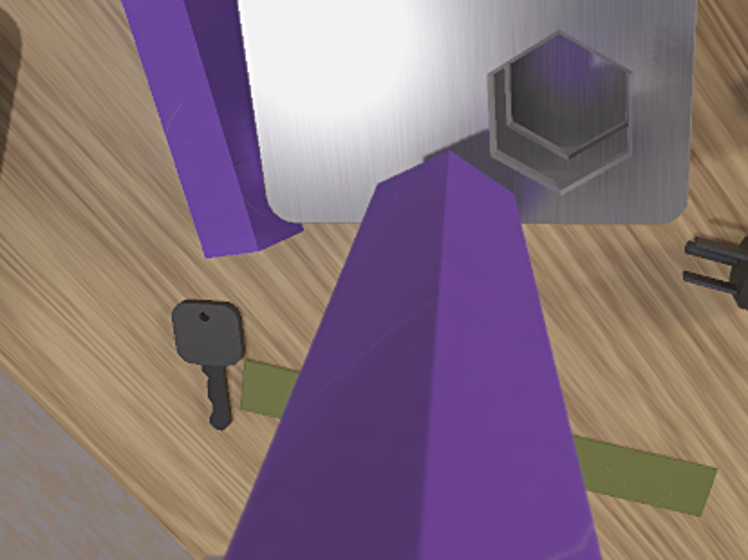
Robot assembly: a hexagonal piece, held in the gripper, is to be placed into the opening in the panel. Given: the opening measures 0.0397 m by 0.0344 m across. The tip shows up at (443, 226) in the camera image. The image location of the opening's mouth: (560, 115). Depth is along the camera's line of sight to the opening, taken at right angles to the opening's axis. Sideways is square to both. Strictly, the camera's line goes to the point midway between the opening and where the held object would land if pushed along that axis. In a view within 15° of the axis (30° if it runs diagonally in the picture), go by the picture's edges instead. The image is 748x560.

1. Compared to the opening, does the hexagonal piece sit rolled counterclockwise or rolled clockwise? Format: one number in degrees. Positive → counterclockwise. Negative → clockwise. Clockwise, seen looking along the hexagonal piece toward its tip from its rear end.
-7
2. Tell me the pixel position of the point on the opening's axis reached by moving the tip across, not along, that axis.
(555, 130)
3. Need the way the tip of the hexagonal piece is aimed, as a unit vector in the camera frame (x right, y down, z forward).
[-0.08, -0.31, 0.95]
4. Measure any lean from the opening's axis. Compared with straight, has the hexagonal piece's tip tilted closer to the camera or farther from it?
Farther from the camera.
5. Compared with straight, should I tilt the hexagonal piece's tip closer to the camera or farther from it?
Closer to the camera.
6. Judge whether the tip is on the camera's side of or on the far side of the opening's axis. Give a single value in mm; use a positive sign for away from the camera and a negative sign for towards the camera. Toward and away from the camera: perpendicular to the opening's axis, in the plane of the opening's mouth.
33.5
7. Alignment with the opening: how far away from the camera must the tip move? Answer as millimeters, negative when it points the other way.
-33.5
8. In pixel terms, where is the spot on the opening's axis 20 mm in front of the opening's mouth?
(555, 133)
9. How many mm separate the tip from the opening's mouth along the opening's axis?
Unclear from nearly end-on: roughly 0 to 22 mm. A look from the side would settle it.
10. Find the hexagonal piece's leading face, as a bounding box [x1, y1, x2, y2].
[374, 154, 513, 294]
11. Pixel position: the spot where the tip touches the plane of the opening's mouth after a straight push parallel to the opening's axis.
(456, 204)
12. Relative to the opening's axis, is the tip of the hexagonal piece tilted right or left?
Left
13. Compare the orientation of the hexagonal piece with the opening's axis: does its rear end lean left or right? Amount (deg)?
Right, 8 degrees
